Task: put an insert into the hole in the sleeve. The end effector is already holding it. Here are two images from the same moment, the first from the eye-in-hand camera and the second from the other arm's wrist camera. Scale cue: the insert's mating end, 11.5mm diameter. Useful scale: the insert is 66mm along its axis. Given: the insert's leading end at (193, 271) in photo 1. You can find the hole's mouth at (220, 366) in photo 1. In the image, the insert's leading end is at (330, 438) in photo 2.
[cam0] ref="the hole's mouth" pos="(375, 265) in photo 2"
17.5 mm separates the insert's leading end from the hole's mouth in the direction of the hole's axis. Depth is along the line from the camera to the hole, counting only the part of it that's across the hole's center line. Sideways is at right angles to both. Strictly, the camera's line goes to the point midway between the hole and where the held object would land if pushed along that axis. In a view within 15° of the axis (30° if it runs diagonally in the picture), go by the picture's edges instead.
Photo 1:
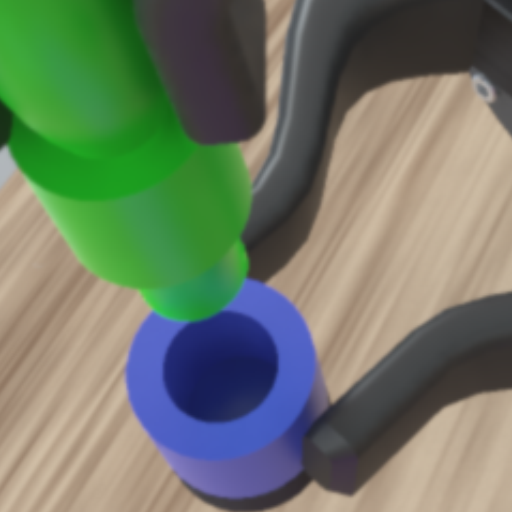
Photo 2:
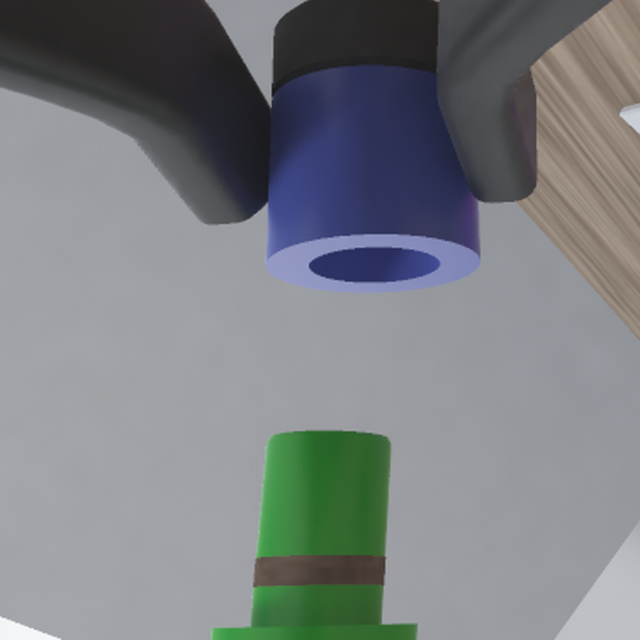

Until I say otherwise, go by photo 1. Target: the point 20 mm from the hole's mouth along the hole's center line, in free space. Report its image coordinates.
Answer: (191, 304)
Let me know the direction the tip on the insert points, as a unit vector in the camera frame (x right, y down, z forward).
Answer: [0.05, 0.51, 0.86]
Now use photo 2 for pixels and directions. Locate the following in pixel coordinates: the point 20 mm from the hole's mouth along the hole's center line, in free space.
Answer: (374, 465)
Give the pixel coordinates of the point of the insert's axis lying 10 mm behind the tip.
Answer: (322, 549)
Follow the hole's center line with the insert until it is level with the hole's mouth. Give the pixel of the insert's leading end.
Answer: (332, 261)
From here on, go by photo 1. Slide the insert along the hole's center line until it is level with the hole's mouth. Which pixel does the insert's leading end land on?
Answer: (218, 327)
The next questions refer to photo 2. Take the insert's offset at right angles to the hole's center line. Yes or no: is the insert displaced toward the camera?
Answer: Yes
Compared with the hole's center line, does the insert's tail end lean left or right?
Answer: left
